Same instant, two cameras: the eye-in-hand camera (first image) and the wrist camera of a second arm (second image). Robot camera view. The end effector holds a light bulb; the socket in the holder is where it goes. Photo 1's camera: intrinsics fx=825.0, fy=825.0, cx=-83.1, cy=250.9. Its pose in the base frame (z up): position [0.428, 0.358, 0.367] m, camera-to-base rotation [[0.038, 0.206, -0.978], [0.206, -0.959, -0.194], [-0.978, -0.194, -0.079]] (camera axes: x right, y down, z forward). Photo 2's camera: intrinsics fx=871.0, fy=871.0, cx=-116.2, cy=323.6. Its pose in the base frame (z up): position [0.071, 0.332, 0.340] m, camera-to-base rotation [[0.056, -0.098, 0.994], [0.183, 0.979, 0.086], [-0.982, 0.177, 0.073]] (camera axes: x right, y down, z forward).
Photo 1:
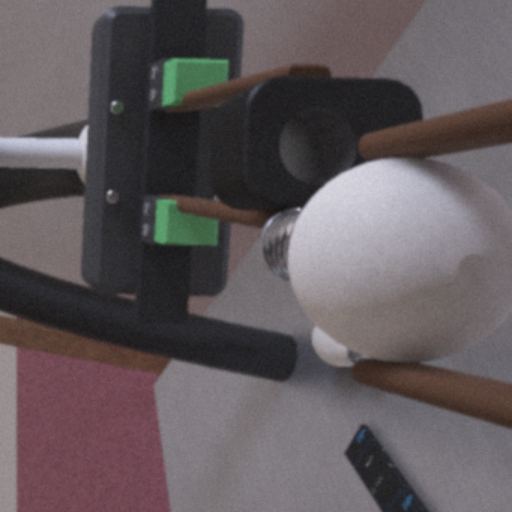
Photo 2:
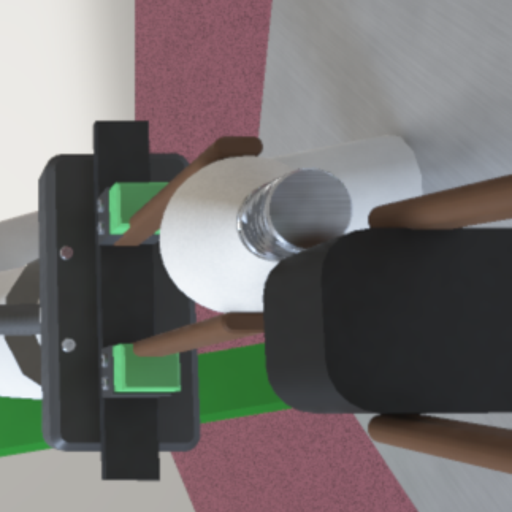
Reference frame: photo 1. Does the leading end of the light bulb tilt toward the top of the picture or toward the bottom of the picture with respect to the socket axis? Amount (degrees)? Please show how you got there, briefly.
Leading end at (292, 244)
50 mm back along its center line: (442, 265)
If it were straight, that would be at (423, 244)
The difference has a component of 24.3 px toward the bottom of the picture
At about 5.91 px/mm, that's 24.3 / 5.91 = 4.1 mm
Its rear end leans asin(4.1 / 50) = 5° that way, so its leading end points toward the top of the picture
Final answer: 5° up

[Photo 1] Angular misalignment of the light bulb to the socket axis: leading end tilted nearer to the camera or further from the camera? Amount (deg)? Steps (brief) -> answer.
If it were straight, the light bulb would be seen about 24° from end-on
It's seen about 28° from end-on
Its rear end leans 28 - 24 = 4° further from the camera, so its leading end points nearer to the camera
Final answer: 4° nearer

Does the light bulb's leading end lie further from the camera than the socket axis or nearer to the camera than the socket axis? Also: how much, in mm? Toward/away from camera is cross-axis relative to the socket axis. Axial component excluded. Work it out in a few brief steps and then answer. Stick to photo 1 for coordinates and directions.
Photo 1: leading end at (292, 244), socket at (318, 146)
Photo 2: leading end at (310, 209), socket at (351, 327)
Let g be the gap along the axis, d the offset away from photo 1's camera, and s the offset downward in photo 1
s ≈ 21.7 mm
In photo 1 it looks -10.2 mm out along the axis: 0.44 g + 0.89 d - 0.1 s = -10.2
In photo 2 it looks 2.1 mm out along the axis: 0.48 g - 0.82 d - 0.3 s = 2.1
Solving: g = 1.4 mm, d = -9.7 mm
Final answer: 9.7 mm nearer
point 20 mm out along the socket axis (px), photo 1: (363, 134)
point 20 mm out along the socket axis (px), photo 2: (301, 336)
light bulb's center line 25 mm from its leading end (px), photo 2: (263, 227)
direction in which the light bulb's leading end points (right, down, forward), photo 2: [-0.07, -0.03, -1.00]
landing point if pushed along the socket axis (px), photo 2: (313, 207)
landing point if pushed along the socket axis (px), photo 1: (289, 245)
